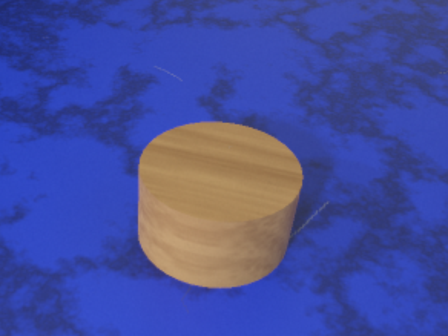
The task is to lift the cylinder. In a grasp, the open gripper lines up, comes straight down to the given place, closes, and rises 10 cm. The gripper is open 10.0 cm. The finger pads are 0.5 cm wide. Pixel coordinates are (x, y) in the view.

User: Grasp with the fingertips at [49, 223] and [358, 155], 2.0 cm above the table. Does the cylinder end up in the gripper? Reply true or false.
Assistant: true
